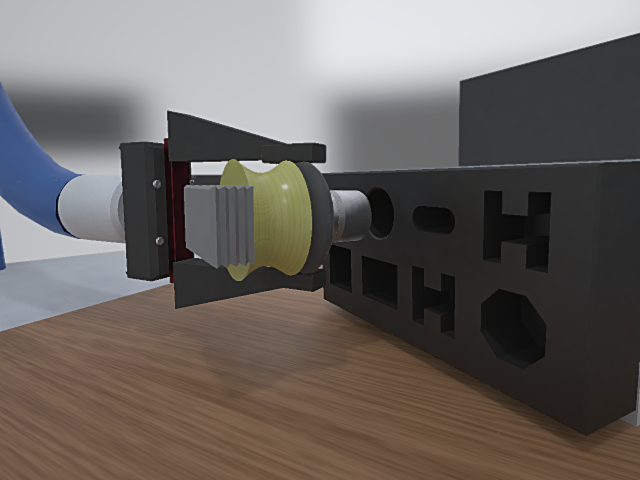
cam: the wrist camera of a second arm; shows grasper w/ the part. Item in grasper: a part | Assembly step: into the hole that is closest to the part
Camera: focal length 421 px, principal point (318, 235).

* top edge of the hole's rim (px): (375, 188)
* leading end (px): (357, 215)
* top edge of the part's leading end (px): (356, 191)
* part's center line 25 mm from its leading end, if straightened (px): (317, 219)
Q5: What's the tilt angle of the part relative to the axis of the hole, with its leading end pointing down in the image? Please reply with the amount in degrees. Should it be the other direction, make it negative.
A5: 2
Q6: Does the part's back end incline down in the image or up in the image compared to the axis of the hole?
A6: up
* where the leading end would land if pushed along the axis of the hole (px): (377, 213)
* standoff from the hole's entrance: 13 mm
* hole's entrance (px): (377, 213)
